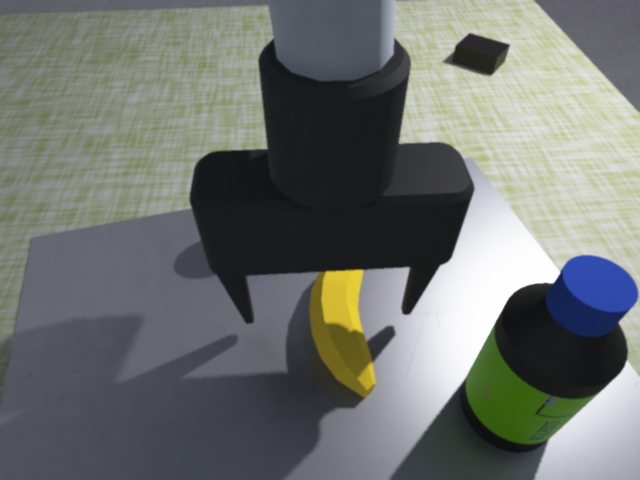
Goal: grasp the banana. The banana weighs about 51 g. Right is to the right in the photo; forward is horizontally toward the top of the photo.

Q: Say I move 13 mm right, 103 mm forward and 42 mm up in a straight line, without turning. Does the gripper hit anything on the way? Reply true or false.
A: false
